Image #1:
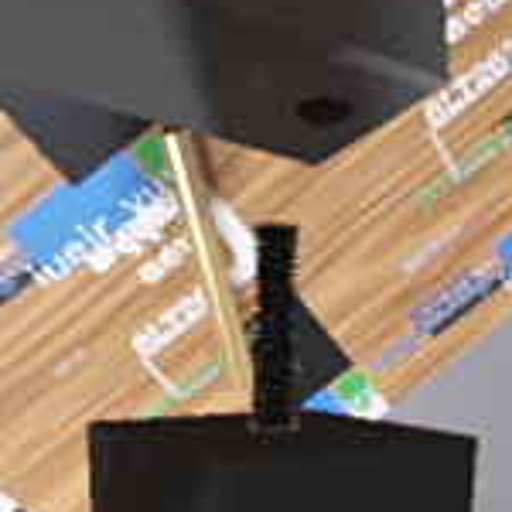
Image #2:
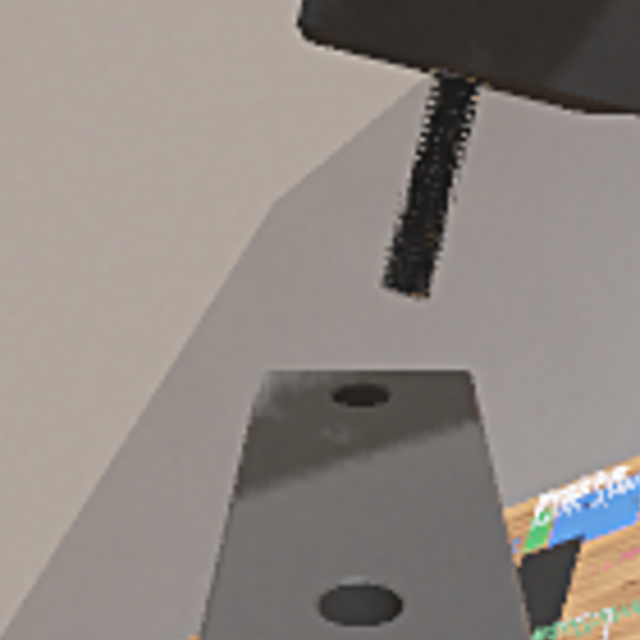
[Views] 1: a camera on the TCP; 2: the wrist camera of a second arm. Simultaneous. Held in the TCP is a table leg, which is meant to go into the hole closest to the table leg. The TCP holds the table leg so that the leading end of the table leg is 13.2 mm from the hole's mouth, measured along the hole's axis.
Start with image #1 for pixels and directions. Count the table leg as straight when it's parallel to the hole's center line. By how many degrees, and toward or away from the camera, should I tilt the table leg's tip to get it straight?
16 degrees, away from the camera.
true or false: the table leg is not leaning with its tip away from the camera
true
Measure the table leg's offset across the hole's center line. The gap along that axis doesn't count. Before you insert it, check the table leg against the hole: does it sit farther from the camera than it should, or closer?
Farther
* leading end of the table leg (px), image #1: (276, 224)
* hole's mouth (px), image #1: (324, 113)
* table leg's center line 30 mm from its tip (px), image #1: (273, 487)
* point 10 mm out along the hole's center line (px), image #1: (325, 192)
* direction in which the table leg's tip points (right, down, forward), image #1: [0.01, -1.00, 0.00]
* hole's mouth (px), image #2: (361, 394)
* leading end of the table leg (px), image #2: (403, 292)
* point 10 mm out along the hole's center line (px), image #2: (361, 310)
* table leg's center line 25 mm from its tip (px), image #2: (464, 58)
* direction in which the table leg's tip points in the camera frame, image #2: [-0.24, 0.95, 0.20]
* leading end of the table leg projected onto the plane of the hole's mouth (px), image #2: (402, 406)
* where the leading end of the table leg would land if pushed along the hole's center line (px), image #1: (276, 120)
